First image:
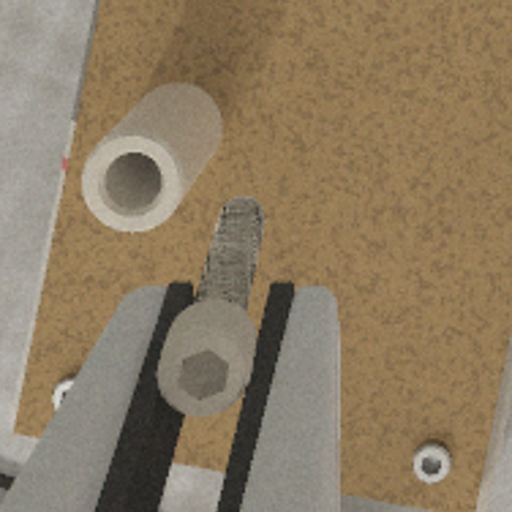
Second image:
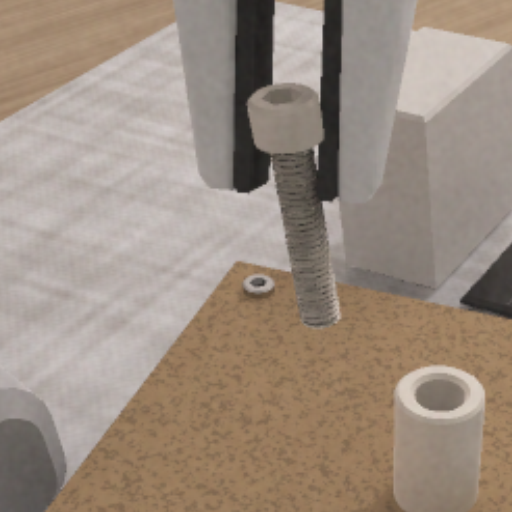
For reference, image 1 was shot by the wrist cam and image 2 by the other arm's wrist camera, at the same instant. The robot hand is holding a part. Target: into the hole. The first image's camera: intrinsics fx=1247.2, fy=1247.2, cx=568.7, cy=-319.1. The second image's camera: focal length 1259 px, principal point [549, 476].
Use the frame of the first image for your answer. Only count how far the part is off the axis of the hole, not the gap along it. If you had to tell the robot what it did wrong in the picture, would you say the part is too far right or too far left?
I'd say it's too far right.
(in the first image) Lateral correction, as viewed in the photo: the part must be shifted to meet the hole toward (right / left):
Left
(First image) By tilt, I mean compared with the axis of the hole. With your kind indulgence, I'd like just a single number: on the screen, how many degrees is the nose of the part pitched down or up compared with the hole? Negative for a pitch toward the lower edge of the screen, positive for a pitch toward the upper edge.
+2°
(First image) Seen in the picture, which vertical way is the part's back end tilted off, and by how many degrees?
Down, 2°
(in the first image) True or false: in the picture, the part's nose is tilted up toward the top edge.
True
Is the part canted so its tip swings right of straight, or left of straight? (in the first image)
Left
